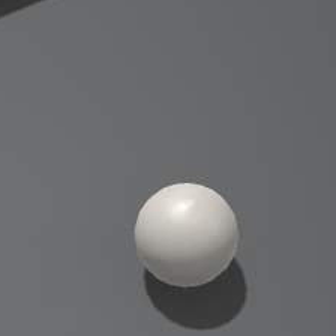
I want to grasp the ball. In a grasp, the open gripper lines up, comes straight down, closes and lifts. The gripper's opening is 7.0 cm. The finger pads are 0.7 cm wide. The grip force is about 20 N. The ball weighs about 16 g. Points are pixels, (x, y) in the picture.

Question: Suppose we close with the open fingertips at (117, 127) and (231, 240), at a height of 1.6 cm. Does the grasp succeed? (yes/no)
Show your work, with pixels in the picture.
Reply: Way in: a finger hits the ball at (230, 222).
Answer: no
